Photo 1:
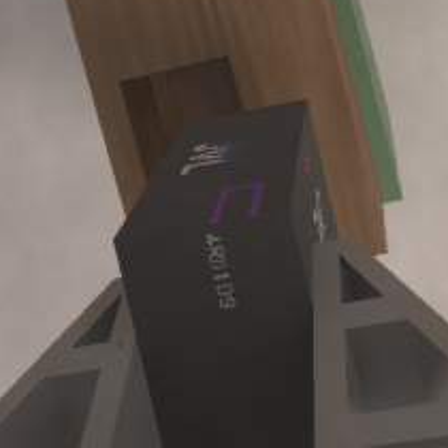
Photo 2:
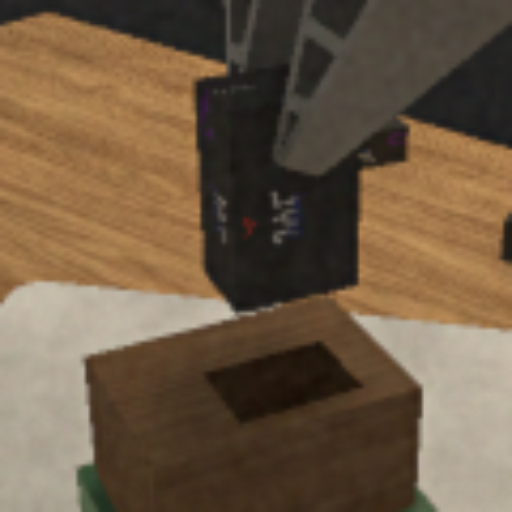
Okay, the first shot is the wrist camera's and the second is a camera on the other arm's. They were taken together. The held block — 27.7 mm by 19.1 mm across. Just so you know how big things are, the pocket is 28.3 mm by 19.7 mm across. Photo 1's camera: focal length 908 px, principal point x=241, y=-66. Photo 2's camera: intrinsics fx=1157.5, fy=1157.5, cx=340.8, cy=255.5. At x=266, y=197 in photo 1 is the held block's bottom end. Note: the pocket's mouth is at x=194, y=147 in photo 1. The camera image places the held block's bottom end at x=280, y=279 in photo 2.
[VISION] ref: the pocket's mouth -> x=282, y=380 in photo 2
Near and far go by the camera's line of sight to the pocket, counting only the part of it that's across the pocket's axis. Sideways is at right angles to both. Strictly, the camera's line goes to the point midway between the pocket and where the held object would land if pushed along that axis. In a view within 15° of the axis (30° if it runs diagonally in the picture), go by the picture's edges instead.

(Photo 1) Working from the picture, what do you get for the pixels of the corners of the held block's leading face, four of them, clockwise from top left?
x=185, y=122, x=307, y=98, x=347, y=274, x=226, y=295

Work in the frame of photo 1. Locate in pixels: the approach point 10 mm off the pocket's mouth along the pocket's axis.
x=184, y=166

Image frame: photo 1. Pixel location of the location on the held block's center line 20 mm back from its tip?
x=253, y=253

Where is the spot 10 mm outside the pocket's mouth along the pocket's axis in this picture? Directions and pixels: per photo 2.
x=282, y=340

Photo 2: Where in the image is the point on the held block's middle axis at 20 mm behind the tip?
x=278, y=195

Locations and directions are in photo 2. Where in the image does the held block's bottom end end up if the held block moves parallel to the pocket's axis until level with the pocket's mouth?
x=280, y=343

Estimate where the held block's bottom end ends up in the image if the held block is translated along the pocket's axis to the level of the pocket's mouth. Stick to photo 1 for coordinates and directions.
x=274, y=162

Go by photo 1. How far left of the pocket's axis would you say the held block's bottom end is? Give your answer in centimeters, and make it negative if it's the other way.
-1.38

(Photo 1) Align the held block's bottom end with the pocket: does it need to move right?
no
